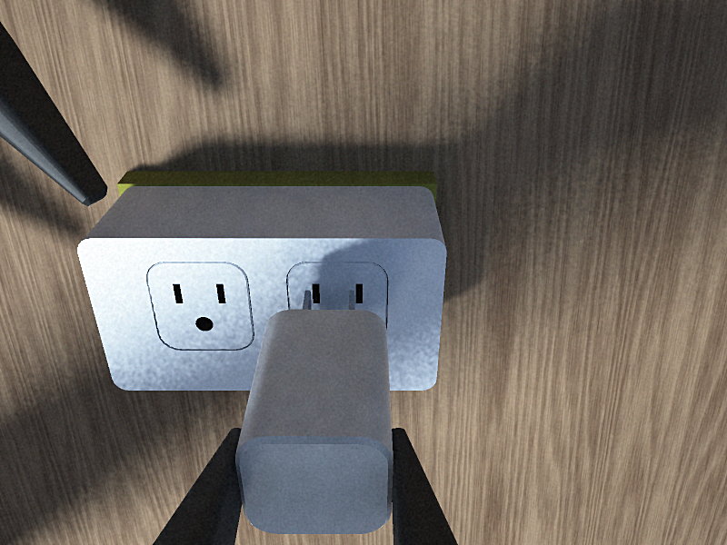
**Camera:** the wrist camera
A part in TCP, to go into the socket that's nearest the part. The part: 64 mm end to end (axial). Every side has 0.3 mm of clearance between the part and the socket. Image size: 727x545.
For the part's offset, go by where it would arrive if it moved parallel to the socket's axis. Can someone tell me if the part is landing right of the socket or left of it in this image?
It's landing left of it.
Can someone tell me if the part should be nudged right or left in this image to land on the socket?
It should be nudged right.
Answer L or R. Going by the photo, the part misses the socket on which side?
L
